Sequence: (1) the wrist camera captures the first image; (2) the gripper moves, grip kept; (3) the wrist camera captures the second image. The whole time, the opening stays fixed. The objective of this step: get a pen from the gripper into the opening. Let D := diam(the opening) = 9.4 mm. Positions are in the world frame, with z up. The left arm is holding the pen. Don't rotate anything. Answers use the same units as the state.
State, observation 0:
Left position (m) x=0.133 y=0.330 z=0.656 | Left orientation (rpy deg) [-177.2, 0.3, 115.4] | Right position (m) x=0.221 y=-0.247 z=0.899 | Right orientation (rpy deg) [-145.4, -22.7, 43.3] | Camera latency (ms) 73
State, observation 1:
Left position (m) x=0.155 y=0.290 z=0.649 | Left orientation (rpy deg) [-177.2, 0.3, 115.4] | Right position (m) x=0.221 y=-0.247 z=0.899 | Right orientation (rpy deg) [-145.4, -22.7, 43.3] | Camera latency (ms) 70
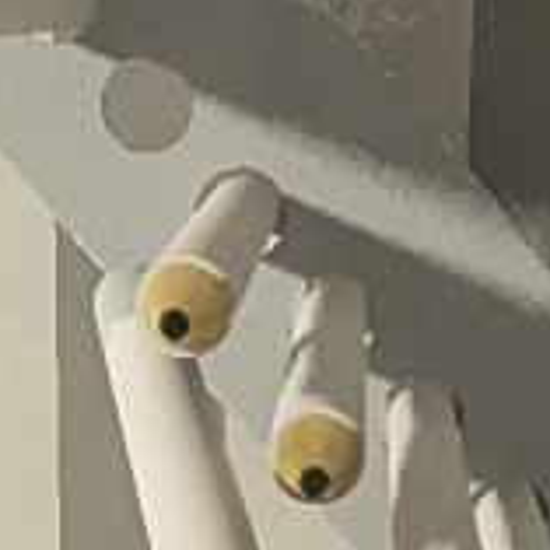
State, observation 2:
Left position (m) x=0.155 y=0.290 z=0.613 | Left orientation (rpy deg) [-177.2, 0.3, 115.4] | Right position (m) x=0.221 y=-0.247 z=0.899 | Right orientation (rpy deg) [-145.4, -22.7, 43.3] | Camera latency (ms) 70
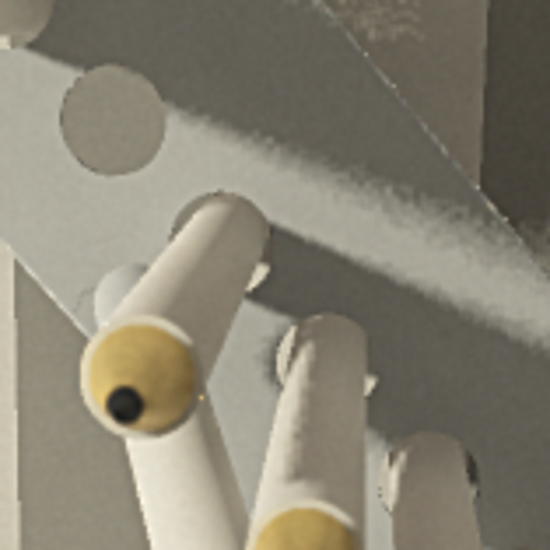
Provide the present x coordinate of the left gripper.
0.155 m
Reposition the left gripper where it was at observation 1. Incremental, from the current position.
x=0.000 y=0.000 z=0.036
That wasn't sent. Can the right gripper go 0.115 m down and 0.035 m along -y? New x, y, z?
x=0.221 y=-0.282 z=0.784
